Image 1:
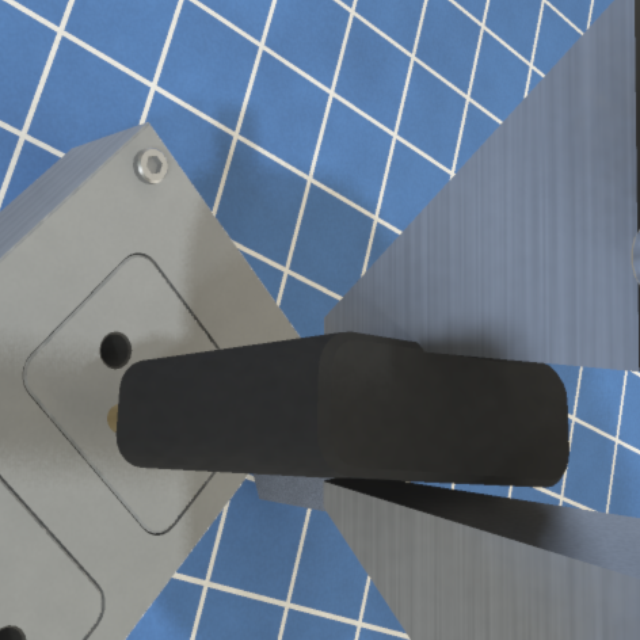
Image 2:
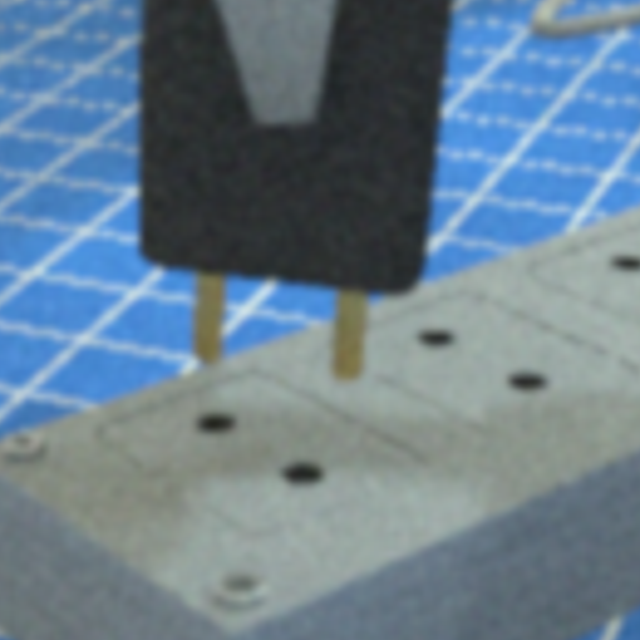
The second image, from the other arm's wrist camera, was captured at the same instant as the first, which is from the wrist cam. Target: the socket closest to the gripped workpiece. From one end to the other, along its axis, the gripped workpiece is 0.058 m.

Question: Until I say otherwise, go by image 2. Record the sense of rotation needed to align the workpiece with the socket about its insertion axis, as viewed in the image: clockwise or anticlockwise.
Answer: clockwise

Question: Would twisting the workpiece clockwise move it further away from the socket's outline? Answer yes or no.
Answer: No

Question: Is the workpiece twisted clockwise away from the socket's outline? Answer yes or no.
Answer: No

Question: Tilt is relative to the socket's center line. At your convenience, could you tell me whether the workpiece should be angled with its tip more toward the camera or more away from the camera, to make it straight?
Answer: Toward

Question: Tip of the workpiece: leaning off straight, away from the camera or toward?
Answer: Away

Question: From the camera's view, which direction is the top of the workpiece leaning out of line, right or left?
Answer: Right

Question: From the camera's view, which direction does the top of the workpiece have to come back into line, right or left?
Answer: Left

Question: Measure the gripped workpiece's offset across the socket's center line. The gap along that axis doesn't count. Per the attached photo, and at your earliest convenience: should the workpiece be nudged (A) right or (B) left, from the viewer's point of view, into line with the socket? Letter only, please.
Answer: B

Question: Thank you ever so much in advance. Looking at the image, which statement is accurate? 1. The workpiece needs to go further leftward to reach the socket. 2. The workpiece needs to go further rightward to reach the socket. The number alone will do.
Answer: 1

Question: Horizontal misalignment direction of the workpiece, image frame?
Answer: right

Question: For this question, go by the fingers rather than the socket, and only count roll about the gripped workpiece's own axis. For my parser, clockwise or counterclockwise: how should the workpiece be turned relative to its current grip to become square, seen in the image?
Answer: counterclockwise

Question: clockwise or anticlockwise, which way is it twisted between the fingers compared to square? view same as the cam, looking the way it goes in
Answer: clockwise

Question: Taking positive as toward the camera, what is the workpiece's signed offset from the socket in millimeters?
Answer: -4.1 mm

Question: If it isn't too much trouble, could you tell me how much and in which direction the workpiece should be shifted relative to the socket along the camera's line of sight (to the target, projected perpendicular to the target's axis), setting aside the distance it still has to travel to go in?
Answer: 4.1 mm toward the camera
